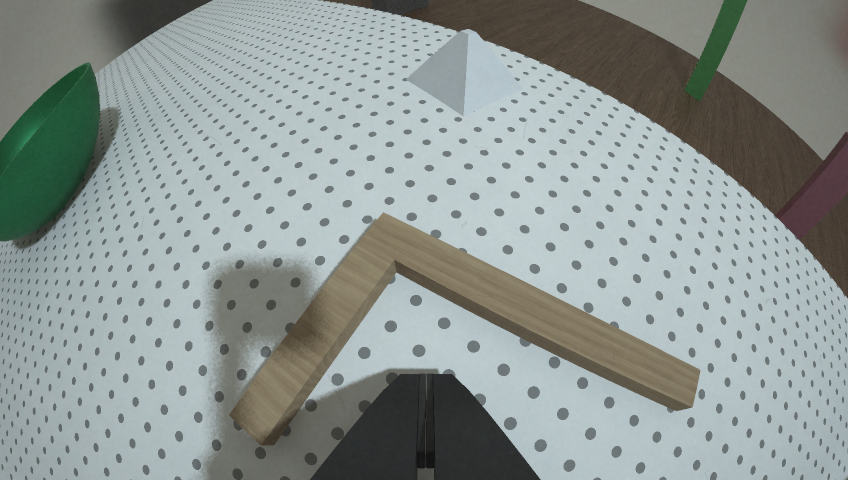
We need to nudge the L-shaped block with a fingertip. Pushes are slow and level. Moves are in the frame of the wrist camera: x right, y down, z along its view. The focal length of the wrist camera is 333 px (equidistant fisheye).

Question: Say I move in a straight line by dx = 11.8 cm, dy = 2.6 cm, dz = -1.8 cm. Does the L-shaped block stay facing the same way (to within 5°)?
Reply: Yes.

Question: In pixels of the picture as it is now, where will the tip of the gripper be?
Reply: [715, 418]

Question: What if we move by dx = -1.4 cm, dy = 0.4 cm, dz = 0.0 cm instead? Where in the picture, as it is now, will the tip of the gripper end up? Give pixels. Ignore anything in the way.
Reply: [383, 392]
